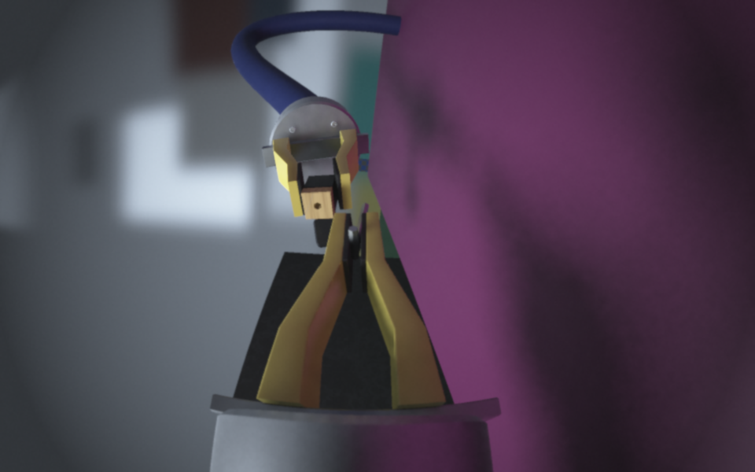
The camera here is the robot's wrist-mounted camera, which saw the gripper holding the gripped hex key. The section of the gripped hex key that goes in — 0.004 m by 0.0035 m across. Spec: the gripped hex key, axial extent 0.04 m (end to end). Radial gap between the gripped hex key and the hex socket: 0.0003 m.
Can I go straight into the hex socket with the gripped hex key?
Not yet. Swing the gripped hex key's rear end 5.7° right and 2.9° towards the camera, pivoting on its tip. Move the gripped hex key 26 mm left and 7 mm away from the camera. Then push it straight in.
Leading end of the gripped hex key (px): (365, 205)
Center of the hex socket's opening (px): (317, 206)
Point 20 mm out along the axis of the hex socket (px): (311, 227)
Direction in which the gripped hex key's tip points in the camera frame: [0.10, -0.63, 0.77]
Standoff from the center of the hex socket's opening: 2 mm
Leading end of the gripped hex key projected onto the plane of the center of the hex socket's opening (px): (365, 203)
